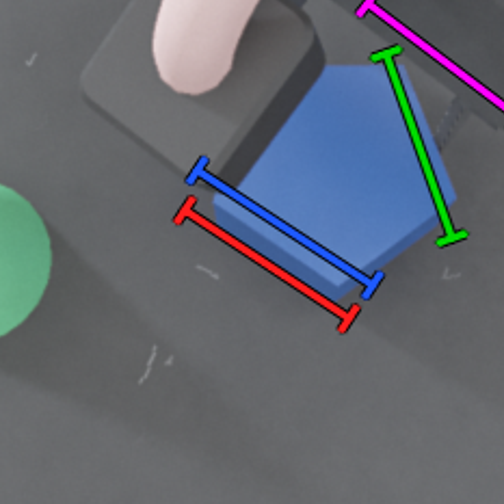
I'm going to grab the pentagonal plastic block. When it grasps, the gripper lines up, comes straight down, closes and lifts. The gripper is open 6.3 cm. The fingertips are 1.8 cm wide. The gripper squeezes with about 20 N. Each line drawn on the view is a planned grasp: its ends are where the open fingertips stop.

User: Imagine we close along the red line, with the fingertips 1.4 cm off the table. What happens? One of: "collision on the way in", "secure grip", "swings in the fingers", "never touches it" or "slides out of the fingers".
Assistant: secure grip
